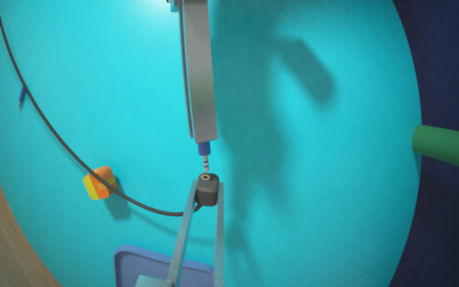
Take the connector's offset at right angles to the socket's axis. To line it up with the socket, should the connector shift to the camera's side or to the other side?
the other side
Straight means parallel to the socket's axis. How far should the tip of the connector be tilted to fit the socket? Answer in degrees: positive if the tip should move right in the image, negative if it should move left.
-10°
